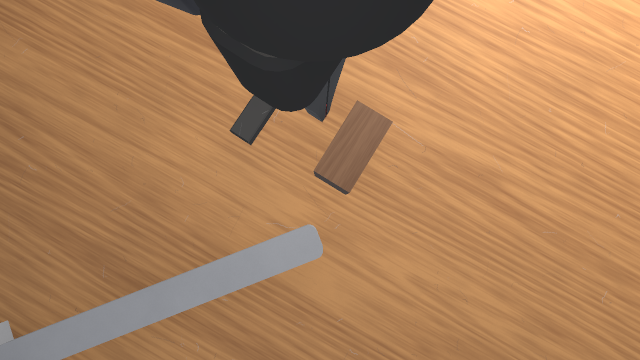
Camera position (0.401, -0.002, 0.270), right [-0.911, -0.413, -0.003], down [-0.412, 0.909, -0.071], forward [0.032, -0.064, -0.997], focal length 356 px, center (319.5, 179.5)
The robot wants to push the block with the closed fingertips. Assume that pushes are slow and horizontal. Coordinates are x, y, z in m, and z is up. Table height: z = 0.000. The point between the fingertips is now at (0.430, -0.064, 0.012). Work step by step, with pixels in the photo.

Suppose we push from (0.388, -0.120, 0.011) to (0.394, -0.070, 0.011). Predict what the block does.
Center of mass: (350, 151)
Path: (401, 68) to (366, 125)
The line of the push goes through the center of mass.
That leaves almost no lever to turn it.
Answer: It slides along with almost no turn.
